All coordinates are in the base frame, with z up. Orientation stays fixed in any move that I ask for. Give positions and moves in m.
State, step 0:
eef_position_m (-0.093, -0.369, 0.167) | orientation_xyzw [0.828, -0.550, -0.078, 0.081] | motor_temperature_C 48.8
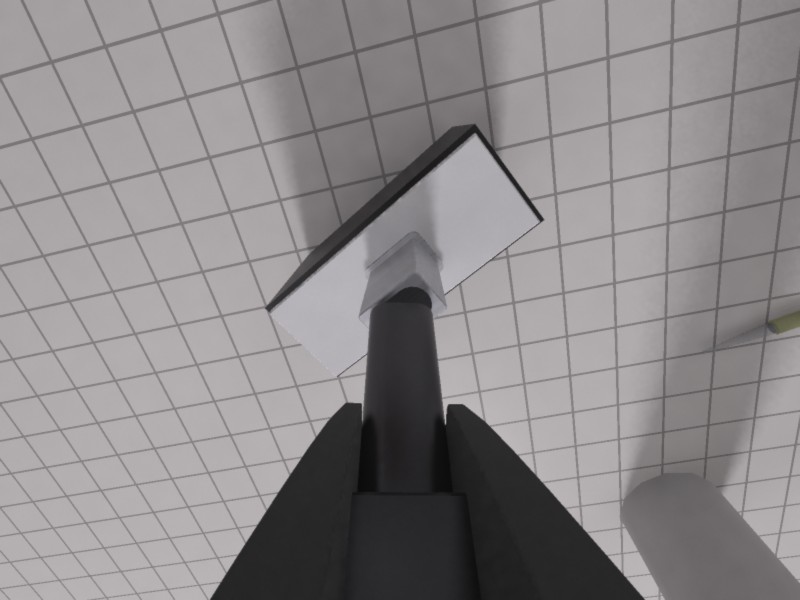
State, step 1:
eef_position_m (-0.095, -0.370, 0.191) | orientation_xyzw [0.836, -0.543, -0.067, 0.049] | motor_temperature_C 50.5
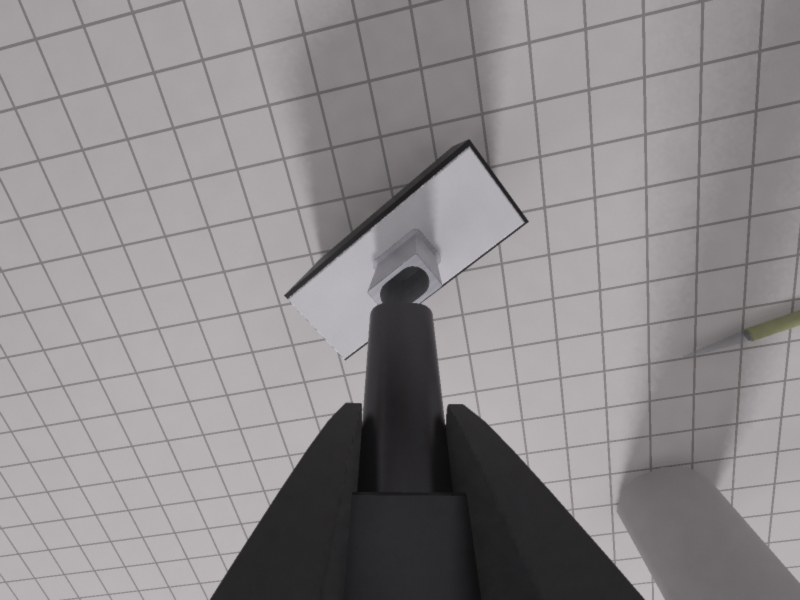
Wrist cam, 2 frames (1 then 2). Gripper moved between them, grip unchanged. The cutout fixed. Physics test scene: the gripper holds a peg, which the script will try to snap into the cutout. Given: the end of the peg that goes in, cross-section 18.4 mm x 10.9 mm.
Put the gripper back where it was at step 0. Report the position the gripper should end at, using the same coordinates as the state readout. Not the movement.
(-0.093, -0.369, 0.167)
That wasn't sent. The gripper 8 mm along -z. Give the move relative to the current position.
(0.000, 0.000, -0.008)
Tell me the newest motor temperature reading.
50.5 C
